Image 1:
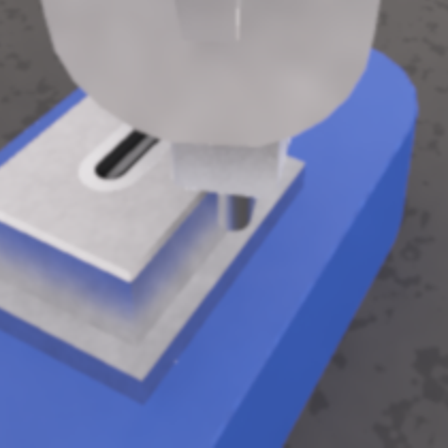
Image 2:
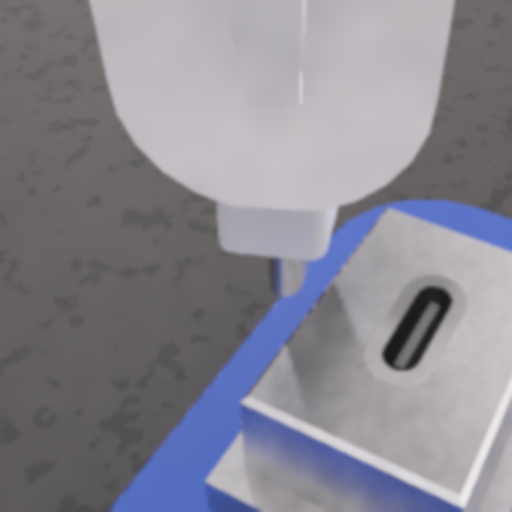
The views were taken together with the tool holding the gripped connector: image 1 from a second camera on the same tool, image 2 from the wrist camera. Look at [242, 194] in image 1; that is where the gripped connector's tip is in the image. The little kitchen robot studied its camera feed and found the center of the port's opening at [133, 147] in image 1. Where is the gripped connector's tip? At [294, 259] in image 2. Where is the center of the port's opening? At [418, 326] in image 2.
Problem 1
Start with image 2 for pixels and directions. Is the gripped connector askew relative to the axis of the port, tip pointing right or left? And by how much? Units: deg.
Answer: 0.0°

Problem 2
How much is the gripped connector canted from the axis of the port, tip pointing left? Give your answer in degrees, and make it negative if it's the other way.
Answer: 0.0

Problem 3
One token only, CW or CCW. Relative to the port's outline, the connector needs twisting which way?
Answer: CW

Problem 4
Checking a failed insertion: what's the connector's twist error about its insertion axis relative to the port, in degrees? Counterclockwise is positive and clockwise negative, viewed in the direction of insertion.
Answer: 19.6°

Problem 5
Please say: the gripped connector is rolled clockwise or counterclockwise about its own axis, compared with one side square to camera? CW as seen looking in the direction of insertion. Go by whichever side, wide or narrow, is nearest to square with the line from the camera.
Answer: clockwise

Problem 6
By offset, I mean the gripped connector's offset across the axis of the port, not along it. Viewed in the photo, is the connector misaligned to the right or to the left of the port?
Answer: Left

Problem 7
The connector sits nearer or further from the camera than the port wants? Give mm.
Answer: Further, 6.0 mm.

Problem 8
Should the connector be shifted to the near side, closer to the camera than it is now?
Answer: Yes

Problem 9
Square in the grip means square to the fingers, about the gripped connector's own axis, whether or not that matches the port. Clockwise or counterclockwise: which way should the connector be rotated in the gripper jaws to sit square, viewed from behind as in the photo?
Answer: Counterclockwise

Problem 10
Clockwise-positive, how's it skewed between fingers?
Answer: +4.5°
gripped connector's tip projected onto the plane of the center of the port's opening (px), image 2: [294, 266]
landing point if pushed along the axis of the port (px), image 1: [242, 201]

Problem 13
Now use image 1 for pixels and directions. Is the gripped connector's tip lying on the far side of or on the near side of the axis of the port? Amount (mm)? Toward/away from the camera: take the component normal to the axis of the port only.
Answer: near side, 7.5 mm
